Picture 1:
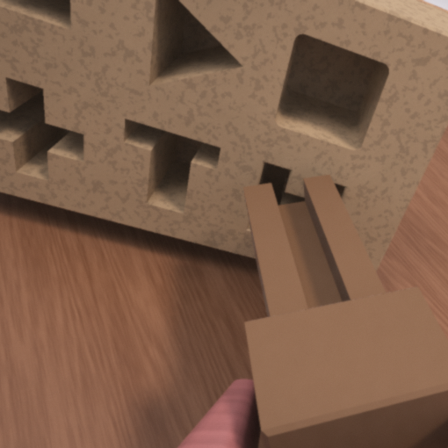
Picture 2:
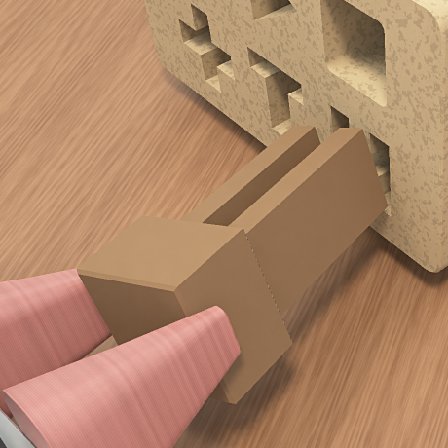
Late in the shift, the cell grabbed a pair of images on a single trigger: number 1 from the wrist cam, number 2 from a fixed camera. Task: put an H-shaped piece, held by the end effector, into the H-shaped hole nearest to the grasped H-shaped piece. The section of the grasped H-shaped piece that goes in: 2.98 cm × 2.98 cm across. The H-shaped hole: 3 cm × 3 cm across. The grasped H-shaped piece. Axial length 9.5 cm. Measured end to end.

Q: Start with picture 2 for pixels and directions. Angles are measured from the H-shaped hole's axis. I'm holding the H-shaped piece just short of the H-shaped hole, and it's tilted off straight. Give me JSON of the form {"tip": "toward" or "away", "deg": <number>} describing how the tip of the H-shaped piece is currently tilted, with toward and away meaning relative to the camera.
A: {"tip": "away", "deg": 13}
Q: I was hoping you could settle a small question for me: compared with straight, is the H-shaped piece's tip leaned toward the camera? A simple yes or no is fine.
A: No
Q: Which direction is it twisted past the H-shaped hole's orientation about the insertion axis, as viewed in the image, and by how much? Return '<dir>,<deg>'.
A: counterclockwise,19
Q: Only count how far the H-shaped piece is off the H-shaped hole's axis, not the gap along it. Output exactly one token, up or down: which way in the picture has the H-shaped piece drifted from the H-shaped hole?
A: up
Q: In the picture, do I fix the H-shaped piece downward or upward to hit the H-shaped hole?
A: Fix it downward in the picture.
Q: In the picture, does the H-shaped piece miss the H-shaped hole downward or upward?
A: It misses upward in the picture.
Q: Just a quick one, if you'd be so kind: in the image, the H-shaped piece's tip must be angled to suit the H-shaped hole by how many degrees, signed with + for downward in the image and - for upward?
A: +10°
